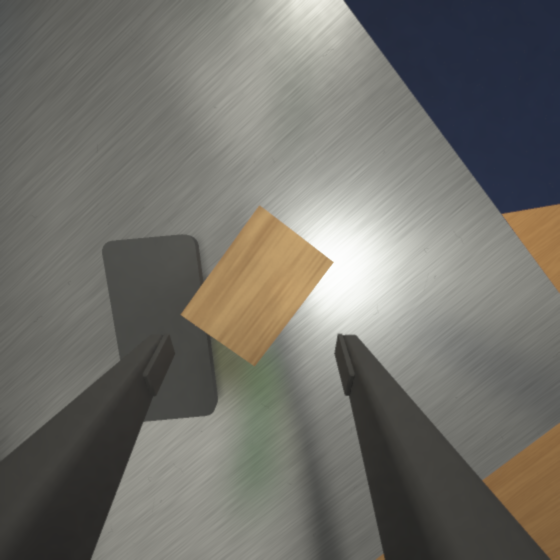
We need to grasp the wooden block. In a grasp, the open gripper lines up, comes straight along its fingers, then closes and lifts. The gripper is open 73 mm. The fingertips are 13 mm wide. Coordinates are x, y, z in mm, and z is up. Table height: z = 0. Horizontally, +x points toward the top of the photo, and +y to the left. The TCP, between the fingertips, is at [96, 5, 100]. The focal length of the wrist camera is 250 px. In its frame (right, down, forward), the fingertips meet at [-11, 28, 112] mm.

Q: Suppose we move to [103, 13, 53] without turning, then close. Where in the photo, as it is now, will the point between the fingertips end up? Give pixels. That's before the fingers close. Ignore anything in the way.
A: [249, 306]

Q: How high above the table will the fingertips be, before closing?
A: 53 mm

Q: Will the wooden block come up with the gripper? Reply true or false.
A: true

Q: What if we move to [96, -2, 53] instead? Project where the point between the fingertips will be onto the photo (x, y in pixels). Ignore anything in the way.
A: [272, 316]

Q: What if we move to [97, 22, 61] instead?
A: [233, 318]

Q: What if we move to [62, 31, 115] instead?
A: [188, 437]

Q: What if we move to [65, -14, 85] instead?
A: [294, 389]
